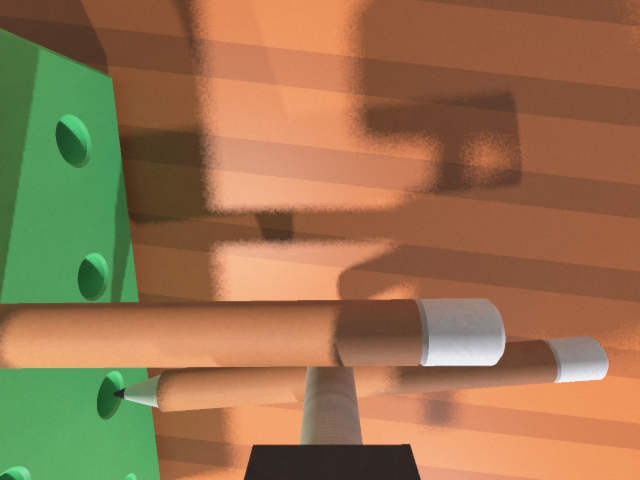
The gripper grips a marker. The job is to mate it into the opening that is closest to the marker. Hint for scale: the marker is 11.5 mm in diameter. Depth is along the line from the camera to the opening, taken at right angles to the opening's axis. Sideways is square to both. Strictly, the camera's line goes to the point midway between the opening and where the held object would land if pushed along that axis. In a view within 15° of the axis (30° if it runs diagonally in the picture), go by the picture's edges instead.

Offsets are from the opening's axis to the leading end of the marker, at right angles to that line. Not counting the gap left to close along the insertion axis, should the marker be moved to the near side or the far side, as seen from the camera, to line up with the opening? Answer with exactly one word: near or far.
far
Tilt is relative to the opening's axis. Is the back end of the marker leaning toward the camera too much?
Yes
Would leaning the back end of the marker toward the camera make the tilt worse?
Yes
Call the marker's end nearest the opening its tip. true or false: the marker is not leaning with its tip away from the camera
false
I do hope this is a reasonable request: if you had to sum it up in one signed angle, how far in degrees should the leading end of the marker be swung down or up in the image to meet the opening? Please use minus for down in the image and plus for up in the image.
+3.7°
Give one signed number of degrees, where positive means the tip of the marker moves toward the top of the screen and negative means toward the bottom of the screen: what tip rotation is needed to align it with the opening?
3.7
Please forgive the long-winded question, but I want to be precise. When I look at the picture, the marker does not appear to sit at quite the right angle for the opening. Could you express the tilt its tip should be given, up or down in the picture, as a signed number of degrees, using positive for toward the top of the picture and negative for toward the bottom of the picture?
+3.7°
